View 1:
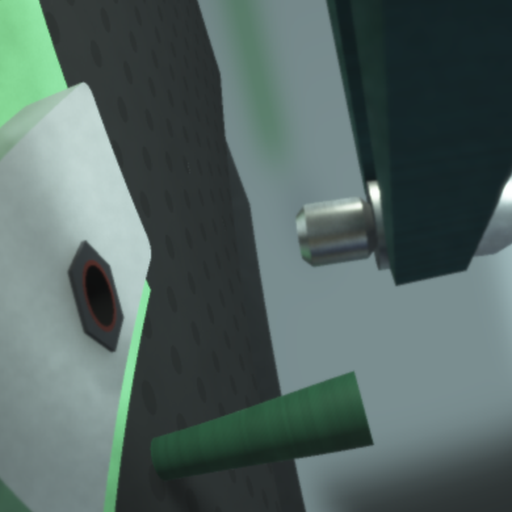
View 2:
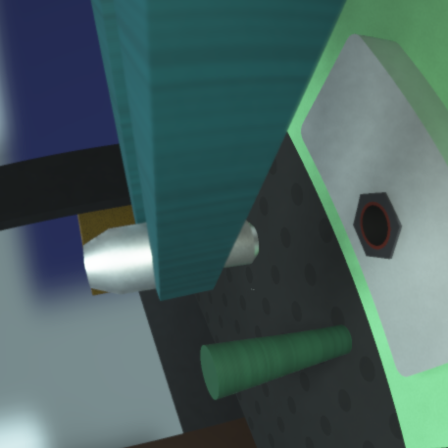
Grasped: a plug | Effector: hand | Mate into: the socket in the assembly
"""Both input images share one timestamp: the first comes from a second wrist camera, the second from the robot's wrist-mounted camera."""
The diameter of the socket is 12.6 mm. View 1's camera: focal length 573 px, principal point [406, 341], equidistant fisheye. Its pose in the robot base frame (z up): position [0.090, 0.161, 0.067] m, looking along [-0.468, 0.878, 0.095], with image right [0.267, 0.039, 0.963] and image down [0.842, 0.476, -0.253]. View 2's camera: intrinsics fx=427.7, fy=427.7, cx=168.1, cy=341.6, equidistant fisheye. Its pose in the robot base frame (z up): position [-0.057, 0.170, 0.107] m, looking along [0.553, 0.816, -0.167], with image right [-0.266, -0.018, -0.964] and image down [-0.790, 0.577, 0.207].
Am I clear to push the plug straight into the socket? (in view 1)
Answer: Not yet. Swing the plug's back end 5° toward the top of the picture, pivoting on its leading end. Then push it straight in.
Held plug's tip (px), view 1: [299, 237]
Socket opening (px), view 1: [99, 295]
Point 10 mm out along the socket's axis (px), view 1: [144, 281]
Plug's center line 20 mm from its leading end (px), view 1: [403, 222]
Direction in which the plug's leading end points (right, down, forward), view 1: [-0.98, 0.16, -0.10]
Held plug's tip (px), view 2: [253, 240]
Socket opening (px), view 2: [374, 225]
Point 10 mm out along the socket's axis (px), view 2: [349, 228]
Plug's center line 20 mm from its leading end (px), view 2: [179, 251]
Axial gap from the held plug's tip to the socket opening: 41.7 mm
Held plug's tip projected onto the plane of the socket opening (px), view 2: [374, 225]
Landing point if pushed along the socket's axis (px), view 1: [99, 295]
